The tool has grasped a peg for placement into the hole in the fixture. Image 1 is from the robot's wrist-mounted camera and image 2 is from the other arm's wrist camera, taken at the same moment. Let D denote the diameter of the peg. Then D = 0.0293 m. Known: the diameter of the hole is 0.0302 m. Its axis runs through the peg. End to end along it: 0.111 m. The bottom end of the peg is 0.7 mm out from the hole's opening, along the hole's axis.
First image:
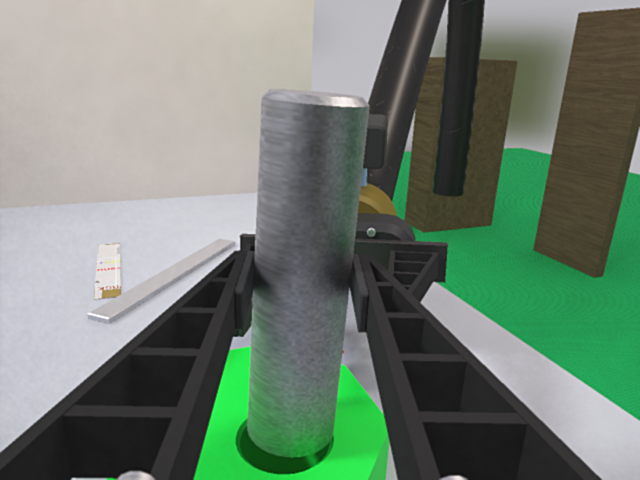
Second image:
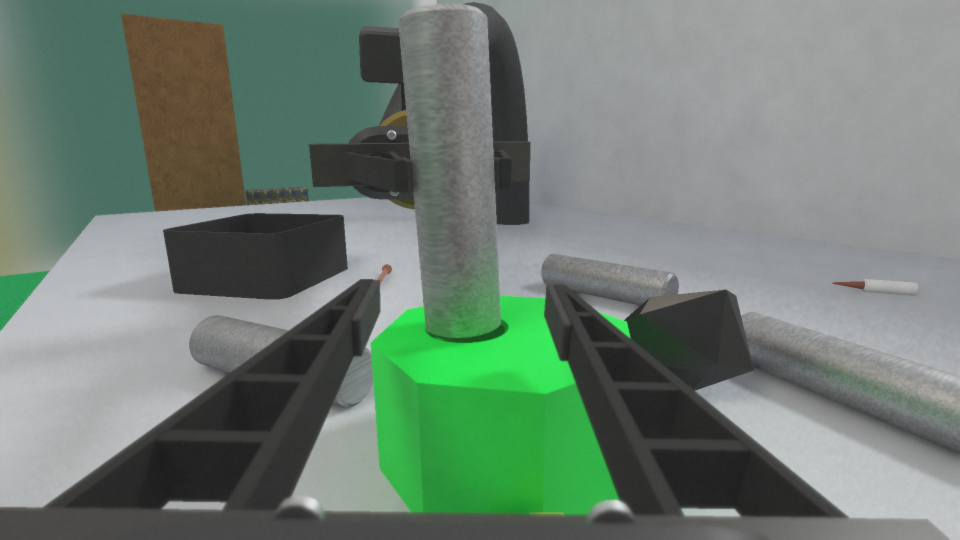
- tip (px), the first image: x=290, y=430
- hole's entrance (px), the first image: x=285, y=436
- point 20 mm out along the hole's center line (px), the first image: x=286, y=386
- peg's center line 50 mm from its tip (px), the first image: x=300, y=297
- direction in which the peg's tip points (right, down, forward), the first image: [-0.08, 0.94, 0.32]
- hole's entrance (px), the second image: x=466, y=327
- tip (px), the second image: x=463, y=327
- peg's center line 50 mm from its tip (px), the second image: x=454, y=198
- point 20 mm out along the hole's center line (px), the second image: x=465, y=277
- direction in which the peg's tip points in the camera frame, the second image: [0.05, 0.96, 0.26]
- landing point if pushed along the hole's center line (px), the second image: x=463, y=329
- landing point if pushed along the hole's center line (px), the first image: x=290, y=432
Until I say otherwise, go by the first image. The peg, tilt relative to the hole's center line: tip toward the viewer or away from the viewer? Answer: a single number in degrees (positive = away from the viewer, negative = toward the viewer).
-1
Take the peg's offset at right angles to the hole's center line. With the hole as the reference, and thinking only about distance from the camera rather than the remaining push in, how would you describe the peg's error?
Further from the camera than the target
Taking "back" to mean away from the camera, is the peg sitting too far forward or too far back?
too far back
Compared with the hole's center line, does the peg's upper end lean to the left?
no
